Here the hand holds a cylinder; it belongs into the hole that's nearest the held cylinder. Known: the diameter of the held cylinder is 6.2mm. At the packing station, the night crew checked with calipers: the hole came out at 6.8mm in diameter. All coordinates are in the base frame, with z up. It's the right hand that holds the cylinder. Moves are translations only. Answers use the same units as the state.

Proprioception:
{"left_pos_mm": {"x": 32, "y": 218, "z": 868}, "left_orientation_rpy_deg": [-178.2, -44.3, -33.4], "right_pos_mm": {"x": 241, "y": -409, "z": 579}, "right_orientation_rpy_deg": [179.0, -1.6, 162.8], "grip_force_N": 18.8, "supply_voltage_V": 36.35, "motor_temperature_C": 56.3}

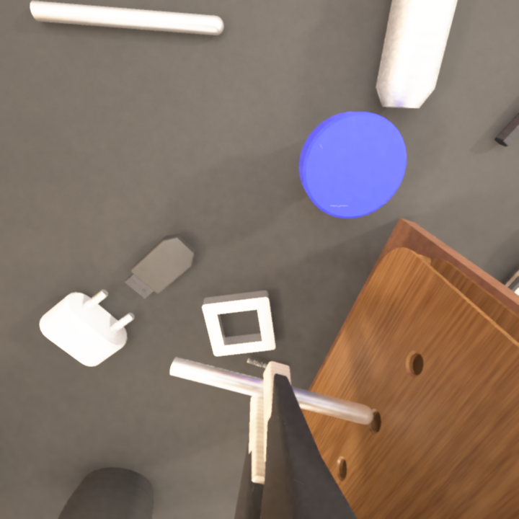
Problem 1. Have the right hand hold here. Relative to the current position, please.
{"x": 0, "y": 0, "z": 0}
